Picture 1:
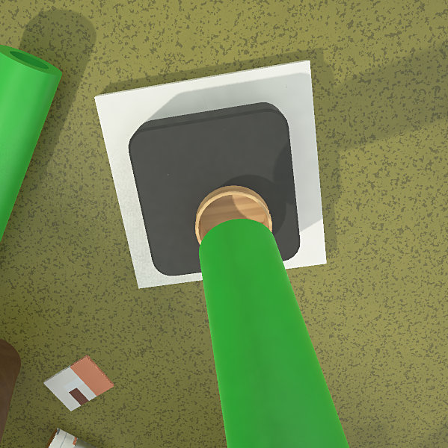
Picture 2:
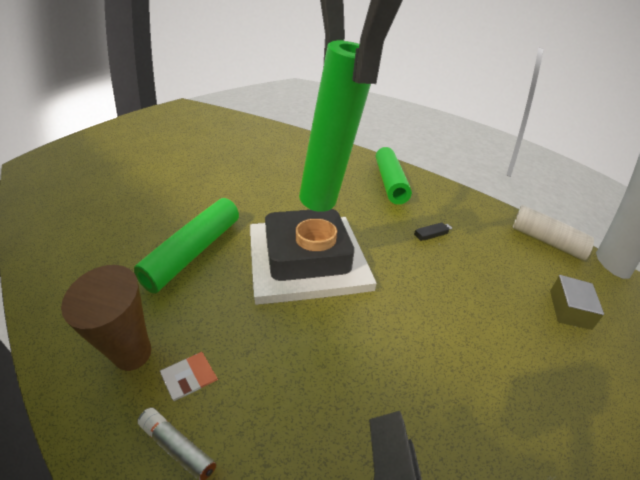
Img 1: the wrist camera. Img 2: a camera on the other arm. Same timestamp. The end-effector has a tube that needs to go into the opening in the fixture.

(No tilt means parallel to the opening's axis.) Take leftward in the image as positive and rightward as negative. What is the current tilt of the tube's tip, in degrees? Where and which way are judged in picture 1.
5°
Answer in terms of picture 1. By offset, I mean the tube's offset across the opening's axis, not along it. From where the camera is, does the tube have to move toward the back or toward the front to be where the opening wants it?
back
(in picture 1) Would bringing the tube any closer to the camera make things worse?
Yes
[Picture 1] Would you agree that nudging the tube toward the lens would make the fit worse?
Yes
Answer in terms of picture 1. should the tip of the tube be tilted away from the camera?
yes
